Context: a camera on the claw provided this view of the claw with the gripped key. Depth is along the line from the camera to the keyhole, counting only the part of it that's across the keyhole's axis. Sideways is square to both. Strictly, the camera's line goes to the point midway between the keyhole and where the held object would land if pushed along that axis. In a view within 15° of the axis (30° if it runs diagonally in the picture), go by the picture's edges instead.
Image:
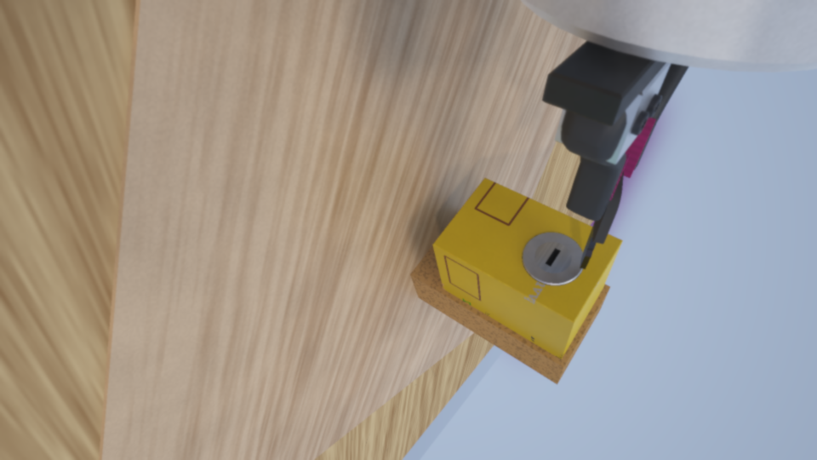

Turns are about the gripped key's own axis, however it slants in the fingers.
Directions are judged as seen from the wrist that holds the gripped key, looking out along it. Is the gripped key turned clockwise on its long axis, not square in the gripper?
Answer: No
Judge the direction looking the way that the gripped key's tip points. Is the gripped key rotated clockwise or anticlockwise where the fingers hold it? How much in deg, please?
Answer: Anticlockwise, 19°
